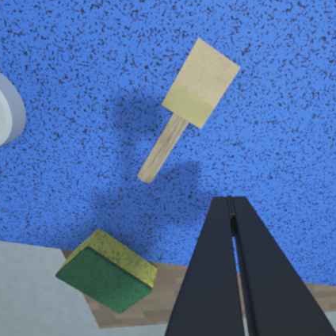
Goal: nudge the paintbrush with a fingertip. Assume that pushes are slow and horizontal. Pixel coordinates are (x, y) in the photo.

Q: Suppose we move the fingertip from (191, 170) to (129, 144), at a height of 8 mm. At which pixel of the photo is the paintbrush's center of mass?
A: (185, 111)

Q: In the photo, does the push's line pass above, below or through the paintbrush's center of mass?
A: Below it

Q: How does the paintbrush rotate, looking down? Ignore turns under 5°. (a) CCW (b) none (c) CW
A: c
